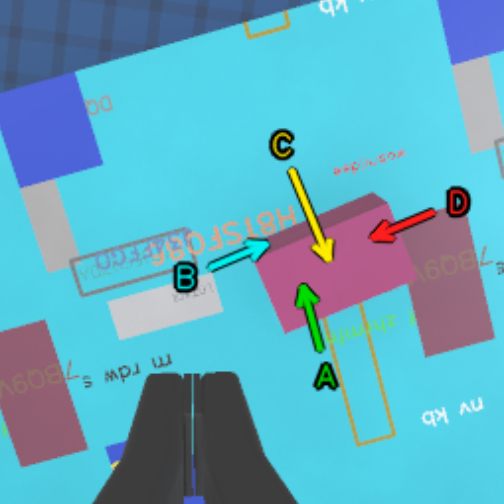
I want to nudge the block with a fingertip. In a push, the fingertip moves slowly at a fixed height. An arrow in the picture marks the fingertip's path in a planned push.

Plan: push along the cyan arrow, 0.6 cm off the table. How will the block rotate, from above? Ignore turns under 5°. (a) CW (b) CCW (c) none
a

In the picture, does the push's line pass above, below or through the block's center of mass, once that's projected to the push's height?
Above it

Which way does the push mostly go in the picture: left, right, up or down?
right
